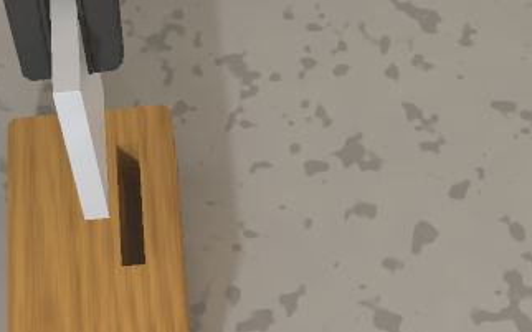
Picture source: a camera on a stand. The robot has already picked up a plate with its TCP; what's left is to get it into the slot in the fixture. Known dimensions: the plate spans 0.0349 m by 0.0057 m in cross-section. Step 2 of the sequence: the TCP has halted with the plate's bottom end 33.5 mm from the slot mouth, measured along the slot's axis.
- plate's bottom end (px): [94, 153]
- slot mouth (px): [130, 202]
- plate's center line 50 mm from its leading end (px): [68, 38]
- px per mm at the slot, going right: 3.9
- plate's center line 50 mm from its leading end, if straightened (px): [68, 38]

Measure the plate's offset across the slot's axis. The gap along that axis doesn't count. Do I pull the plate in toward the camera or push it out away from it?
Push it out away from the camera, 3 mm.

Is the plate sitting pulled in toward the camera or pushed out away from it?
Pulled in toward the camera, 3 mm.
